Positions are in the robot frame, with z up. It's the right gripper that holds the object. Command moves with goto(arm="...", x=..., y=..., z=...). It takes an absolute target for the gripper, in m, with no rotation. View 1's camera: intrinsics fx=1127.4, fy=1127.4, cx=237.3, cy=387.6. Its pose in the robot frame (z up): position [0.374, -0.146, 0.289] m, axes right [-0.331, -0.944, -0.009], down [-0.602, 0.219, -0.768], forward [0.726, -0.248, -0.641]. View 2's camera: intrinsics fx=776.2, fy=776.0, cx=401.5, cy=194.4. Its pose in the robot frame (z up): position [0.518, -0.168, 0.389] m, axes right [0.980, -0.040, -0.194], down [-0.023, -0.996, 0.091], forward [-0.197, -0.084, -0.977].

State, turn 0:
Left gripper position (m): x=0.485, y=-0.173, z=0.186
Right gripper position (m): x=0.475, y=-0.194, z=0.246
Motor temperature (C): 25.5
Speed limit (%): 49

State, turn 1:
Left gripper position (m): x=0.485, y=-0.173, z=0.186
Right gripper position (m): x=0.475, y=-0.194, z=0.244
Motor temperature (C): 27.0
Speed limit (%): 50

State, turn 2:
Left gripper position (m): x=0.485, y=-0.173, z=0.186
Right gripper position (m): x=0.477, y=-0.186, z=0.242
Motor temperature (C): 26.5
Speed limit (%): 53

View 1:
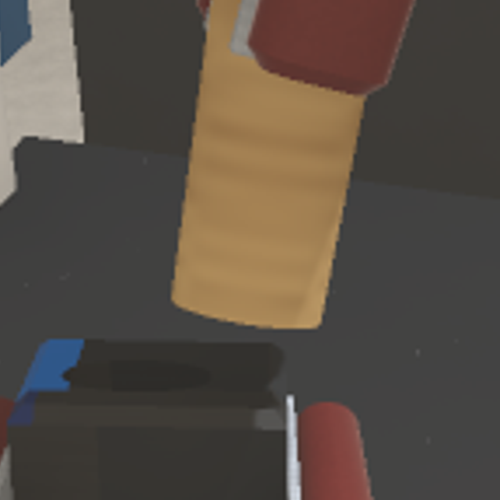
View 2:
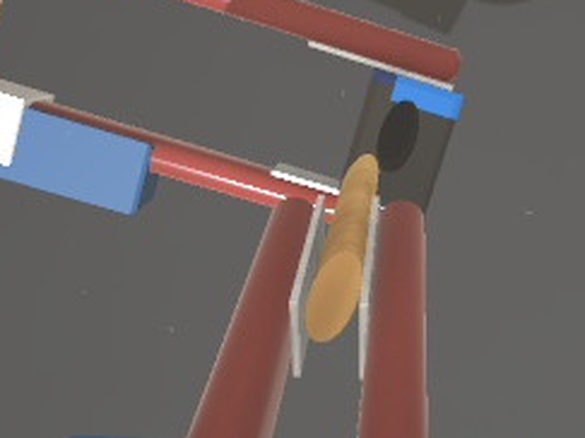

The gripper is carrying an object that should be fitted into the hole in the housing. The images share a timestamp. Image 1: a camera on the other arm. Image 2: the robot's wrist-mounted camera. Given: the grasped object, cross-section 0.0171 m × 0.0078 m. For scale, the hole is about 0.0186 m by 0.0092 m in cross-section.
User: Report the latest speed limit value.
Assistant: 53%
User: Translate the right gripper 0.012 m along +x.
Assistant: goto(arm="right", x=0.489, y=-0.186, z=0.242)
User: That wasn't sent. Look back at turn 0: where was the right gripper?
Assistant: x=0.475, y=-0.194, z=0.246
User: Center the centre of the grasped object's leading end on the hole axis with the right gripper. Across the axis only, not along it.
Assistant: goto(arm="right", x=0.487, y=-0.176, z=0.241)
